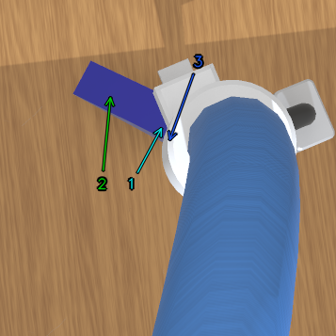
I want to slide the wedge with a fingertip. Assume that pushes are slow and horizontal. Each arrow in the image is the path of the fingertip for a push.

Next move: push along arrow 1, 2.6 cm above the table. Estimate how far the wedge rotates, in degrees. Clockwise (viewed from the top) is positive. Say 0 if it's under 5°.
-16

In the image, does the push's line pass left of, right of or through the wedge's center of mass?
Right of it

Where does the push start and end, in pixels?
From (137, 172) to (161, 128)
